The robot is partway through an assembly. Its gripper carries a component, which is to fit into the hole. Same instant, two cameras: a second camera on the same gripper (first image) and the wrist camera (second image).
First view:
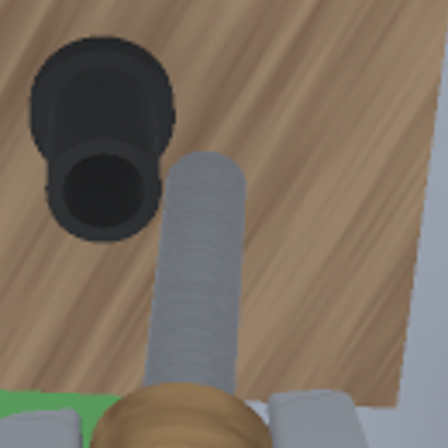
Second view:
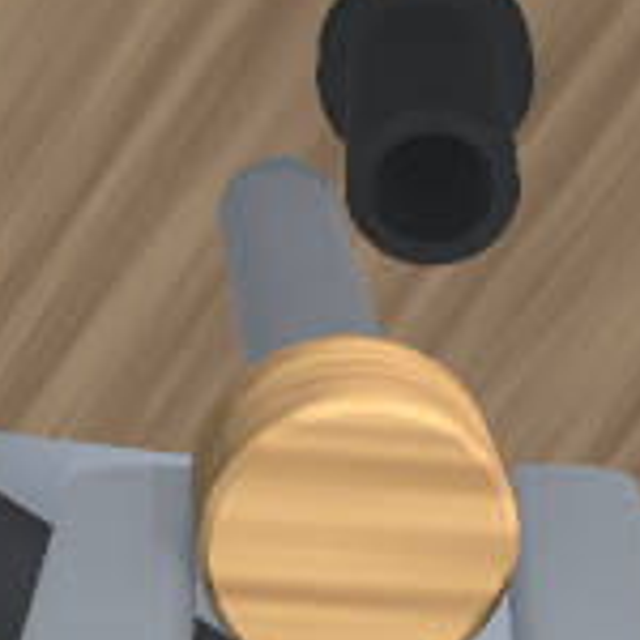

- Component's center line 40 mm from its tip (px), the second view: (344, 486)
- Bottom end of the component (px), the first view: (206, 185)
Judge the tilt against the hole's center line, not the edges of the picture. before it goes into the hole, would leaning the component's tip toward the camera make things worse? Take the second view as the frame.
no
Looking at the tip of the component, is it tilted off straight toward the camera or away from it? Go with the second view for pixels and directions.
Away
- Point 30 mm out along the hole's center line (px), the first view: (107, 349)
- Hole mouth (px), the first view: (103, 191)
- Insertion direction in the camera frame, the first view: [-0.03, -0.38, 0.93]
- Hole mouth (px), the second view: (432, 188)
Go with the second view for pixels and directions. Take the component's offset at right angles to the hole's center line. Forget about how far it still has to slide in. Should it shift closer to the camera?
Yes
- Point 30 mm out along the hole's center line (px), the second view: (448, 439)
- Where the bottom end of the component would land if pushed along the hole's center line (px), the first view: (205, 176)
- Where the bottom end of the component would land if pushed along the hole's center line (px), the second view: (278, 199)
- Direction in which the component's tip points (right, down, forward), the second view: [-0.11, -0.32, 0.94]
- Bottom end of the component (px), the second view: (277, 213)
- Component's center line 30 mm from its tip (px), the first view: (189, 385)
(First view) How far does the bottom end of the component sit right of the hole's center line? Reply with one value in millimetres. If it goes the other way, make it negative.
9.8
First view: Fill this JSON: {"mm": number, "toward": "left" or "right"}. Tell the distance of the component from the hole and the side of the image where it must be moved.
{"mm": 9.8, "toward": "left"}
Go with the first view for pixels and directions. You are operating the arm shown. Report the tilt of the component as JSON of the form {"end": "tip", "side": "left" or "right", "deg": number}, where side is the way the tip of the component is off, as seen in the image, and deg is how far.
{"end": "tip", "side": "right", "deg": 6}
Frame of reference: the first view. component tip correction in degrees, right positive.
-6
